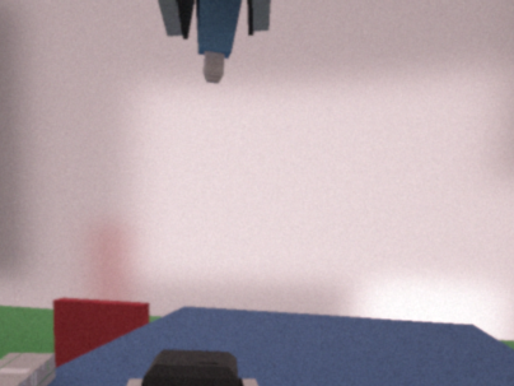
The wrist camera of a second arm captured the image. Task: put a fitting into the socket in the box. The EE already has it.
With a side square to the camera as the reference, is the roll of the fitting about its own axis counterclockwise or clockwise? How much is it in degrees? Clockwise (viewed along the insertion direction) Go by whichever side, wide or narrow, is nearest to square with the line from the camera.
Unclear from this view: somewhere between 0 deg and 29 deg counterclockwise. I'd look again from closer, or from another side.

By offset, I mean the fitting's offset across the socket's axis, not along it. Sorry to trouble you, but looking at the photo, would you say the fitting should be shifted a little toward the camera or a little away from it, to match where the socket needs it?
away

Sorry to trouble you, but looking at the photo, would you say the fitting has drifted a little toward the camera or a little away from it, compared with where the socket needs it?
toward

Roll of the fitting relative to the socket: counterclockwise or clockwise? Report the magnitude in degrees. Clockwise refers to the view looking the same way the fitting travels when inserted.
Unclear from this view: somewhere between 8 deg clockwise and 21 deg counterclockwise. A closer look or another angle would help.

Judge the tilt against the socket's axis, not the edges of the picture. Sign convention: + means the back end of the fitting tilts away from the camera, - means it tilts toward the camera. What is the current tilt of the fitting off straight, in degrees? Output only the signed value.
+6
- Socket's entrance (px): [208, 363]
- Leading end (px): [212, 82]
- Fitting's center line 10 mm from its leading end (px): [215, 39]
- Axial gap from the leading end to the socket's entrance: 69.5 mm
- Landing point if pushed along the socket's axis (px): [205, 366]
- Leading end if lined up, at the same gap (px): [214, 86]
